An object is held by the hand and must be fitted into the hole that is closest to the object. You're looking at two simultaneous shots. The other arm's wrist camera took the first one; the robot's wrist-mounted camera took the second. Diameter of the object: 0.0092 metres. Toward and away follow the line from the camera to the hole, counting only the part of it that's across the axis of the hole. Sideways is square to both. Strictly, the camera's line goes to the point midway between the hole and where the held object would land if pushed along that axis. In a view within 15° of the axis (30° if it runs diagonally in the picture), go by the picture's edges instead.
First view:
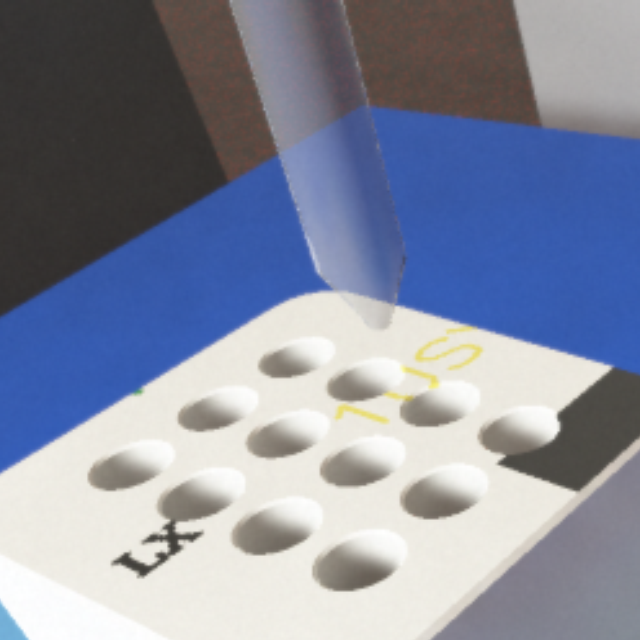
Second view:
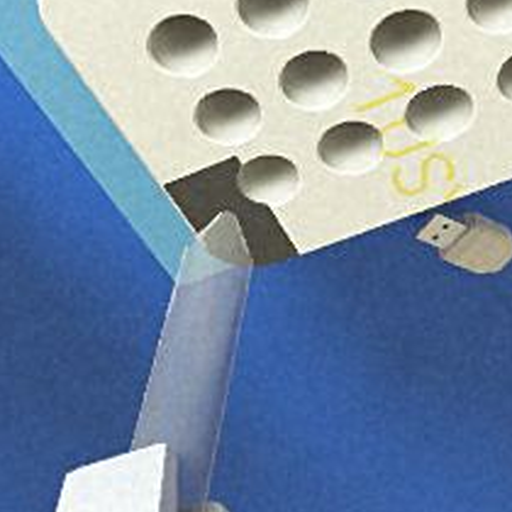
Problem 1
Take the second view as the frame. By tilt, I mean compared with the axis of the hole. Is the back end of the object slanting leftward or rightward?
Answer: It slants leftward.
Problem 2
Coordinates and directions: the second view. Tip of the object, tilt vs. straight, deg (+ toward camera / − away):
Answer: 2°
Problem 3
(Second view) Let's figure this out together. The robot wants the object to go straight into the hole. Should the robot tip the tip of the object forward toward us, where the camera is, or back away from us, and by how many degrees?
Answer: Back away from us, 2 degrees.
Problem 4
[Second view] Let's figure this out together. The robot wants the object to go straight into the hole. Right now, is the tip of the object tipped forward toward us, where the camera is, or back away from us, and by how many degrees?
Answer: Forward toward us, 2 degrees.
